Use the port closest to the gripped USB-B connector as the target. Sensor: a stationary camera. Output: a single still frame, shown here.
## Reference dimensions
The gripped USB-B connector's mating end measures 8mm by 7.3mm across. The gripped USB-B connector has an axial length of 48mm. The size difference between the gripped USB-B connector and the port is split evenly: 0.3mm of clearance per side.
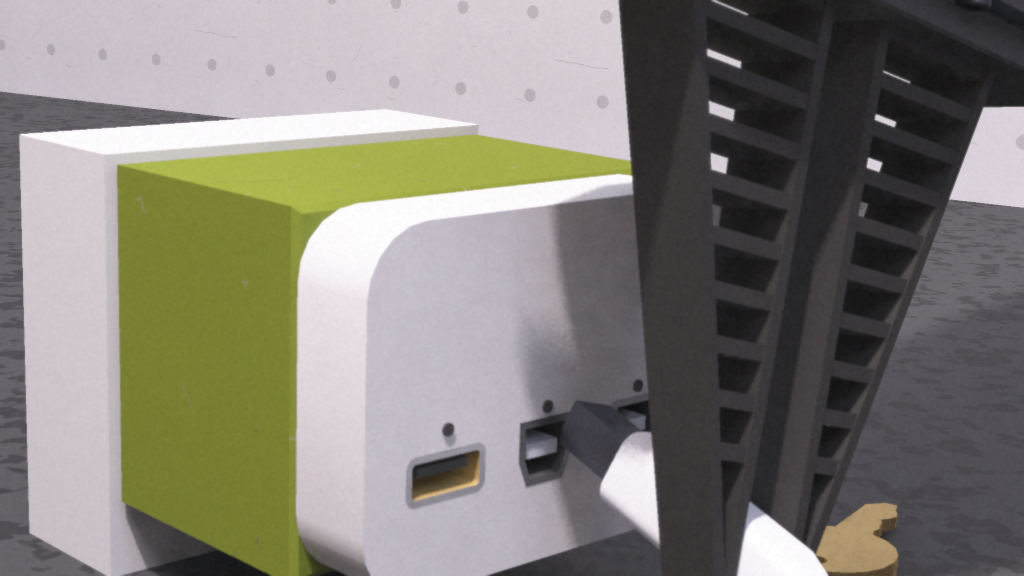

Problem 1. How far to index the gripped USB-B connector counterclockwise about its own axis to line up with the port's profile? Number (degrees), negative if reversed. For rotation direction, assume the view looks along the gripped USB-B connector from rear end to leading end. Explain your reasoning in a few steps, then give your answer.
Across its leading end, its midline runs from (570, 443) to (592, 401)
Matched to the port, that would run from (575, 443) to (587, 402)
So it's rolled about 16° clockwise
Answer: 16
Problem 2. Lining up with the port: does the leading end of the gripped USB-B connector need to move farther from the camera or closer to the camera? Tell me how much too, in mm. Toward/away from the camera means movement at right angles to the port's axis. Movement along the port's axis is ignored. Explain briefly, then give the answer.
Leading end at (581, 422), port at (545, 449)
Gap along the axis ≈ 3.6 mm
Pushed straight in, it lands at (564, 417)
Its miss has a component of 8.4 px farther from the camera
Scale that way ≈ 4.5 px/mm
Offset = 8.4 / 4.5 = 1.9 mm
Answer: closer, 1.9 mm
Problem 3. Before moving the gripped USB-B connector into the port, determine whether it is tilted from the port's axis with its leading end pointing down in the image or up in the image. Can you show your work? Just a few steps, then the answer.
Leading end at (581, 422)
30 mm back along its center line: (716, 535)
If it were straight, that would be at (737, 473)
The difference has a component of 66.1 px down in the image
At about 7.29 px/mm, that's 66.1 / 7.29 = 9.1 mm
Its rear end leans asin(9.1 / 30) = 18° that way, so its leading end points up in the image
Answer: up
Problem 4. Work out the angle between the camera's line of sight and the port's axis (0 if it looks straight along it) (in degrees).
47 degrees
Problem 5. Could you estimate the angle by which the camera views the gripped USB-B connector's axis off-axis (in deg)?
54 degrees
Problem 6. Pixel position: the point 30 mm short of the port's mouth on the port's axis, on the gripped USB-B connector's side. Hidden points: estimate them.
(697, 502)
